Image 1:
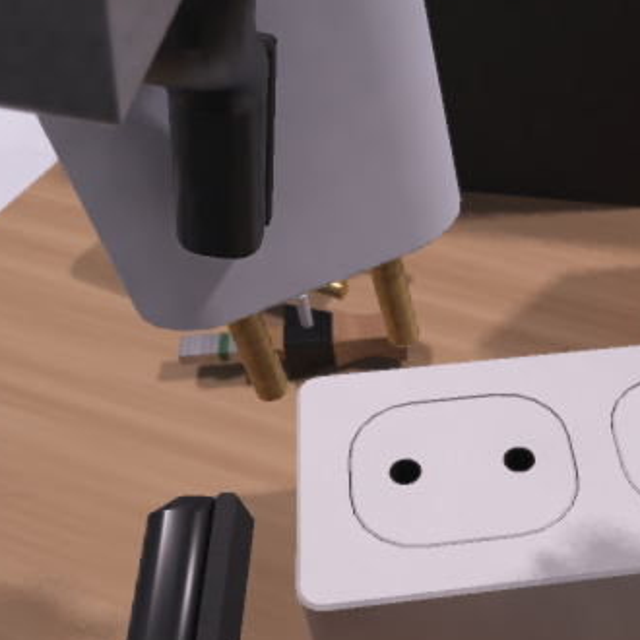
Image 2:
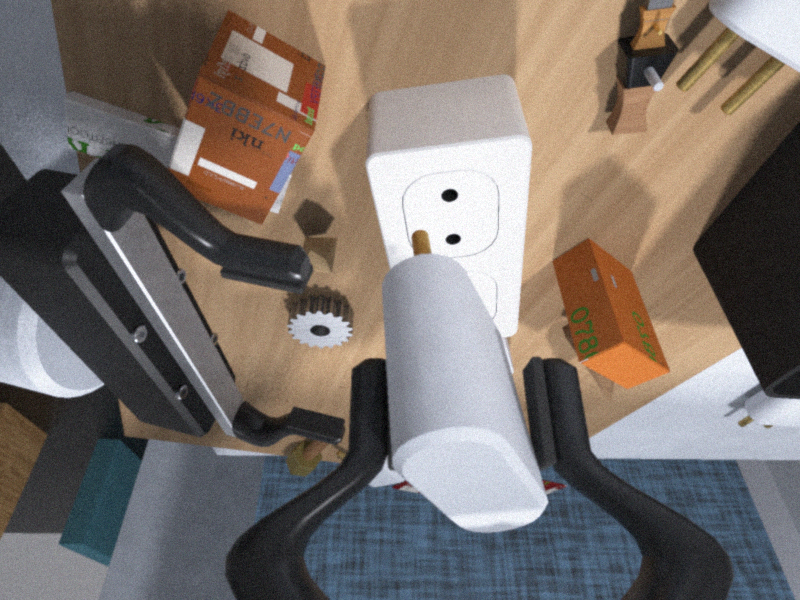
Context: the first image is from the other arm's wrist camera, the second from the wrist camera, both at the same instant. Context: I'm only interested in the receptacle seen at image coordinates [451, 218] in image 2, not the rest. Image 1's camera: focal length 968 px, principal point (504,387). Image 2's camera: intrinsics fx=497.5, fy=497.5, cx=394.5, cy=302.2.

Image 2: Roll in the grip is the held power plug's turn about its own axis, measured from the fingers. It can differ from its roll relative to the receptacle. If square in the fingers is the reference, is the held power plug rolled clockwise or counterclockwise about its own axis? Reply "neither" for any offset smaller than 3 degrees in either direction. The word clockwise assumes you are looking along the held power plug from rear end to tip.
Counterclockwise

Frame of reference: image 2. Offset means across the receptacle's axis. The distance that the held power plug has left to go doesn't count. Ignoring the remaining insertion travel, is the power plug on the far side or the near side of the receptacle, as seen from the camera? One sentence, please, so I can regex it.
It is on the near side.

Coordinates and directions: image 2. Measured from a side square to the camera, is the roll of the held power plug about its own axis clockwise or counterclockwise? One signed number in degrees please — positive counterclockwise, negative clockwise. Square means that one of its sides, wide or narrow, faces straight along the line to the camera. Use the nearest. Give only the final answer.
16

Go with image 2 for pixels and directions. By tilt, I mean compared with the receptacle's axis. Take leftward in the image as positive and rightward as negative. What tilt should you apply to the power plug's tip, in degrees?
-4°

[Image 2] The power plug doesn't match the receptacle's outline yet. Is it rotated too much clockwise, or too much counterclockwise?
It's rotated too much counterclockwise.

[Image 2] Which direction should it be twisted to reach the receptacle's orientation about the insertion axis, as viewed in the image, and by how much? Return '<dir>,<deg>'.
clockwise,18

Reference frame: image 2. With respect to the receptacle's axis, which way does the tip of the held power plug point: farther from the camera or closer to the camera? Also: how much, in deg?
Farther, 7 degrees

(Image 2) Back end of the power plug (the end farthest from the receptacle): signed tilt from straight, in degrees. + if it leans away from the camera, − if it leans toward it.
-7°
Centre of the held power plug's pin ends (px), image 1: (340,364)
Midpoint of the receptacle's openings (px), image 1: (462,465)
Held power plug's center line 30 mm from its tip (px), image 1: (277,175)
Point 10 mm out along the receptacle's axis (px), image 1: (460,427)
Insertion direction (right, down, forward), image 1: [-0.01, 0.66, 0.75]
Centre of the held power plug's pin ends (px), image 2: (435,261)
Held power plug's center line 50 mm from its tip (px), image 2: (467,435)
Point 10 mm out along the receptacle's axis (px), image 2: (453,240)
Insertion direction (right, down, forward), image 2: [0.00, -0.79, 0.61]
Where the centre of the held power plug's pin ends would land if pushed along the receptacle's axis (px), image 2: (429,179)
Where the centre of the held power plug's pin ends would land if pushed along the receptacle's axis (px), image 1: (365,503)
